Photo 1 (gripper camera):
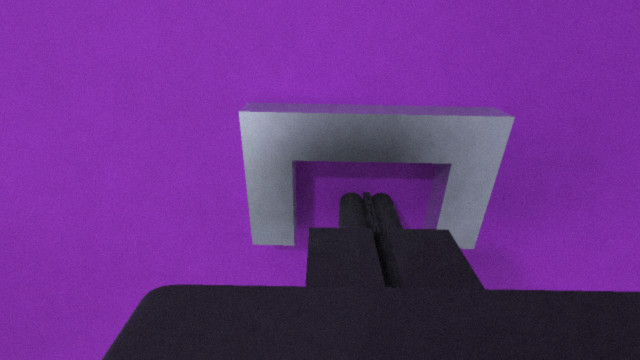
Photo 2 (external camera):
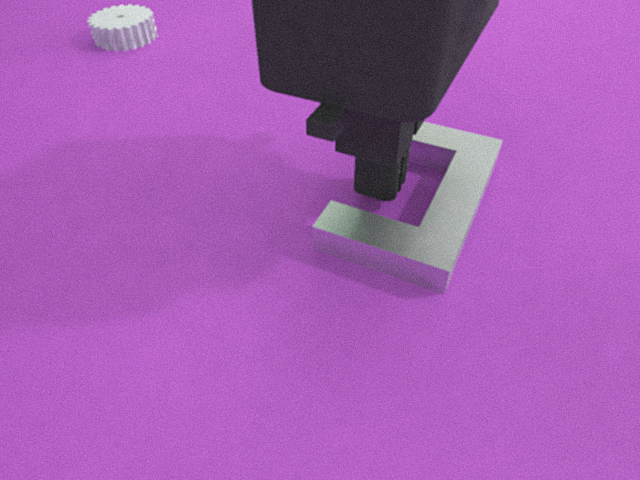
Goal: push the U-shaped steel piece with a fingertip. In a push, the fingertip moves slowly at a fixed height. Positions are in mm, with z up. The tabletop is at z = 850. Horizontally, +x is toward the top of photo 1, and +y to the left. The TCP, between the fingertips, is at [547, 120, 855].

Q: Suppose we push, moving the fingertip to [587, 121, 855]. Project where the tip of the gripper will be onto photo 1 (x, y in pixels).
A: [368, 117]

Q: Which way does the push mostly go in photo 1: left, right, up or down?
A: up

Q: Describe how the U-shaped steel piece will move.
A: It slides along with almost no turn.

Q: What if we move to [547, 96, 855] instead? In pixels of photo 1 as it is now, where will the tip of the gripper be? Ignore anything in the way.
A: [424, 212]

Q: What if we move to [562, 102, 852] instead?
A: [412, 178]
